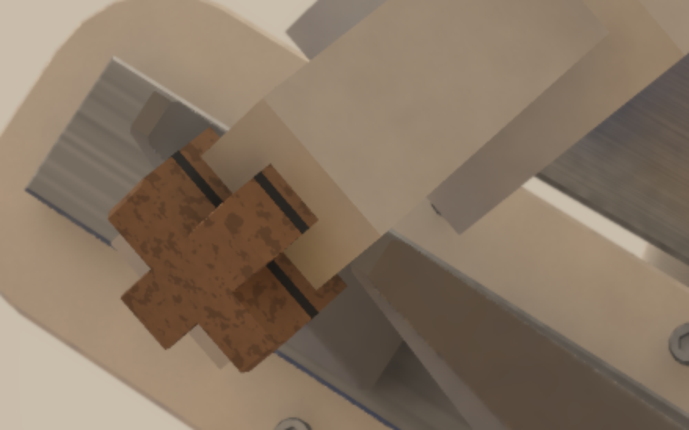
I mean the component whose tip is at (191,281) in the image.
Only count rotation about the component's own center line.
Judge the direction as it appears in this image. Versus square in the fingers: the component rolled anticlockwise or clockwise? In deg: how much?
clockwise, 26.4°
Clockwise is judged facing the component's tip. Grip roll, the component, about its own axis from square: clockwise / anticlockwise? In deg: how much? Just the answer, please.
clockwise, 26.4°
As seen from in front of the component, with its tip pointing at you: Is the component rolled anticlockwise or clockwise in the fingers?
clockwise
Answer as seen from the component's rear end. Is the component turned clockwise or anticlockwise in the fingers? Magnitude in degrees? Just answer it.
anticlockwise, 26.4°
